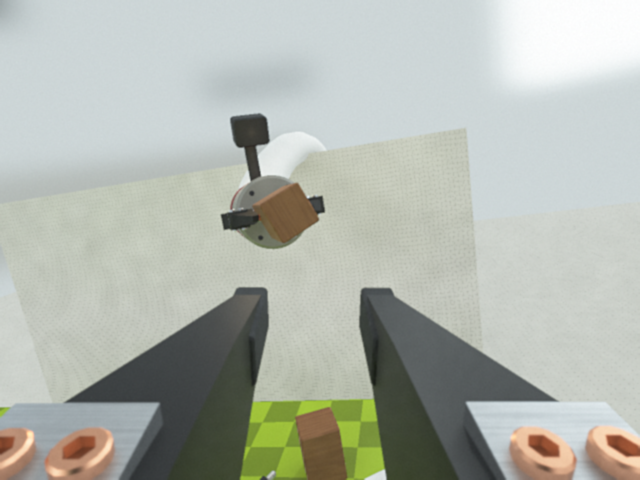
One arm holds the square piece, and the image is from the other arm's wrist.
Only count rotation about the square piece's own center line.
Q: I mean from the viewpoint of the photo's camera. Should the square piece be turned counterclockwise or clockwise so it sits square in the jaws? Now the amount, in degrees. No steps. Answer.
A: 21.2° clockwise
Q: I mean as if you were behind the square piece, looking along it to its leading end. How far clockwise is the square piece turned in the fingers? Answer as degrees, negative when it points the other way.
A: 21.2
